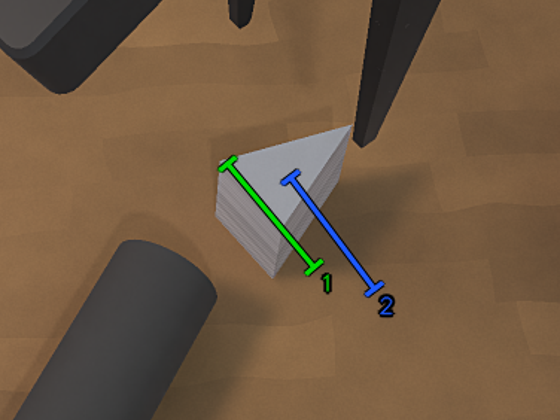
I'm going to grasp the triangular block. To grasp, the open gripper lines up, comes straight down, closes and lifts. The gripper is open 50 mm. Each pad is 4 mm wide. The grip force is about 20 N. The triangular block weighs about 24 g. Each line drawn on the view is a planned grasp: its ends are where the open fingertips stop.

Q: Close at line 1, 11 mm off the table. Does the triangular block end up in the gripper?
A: Yes
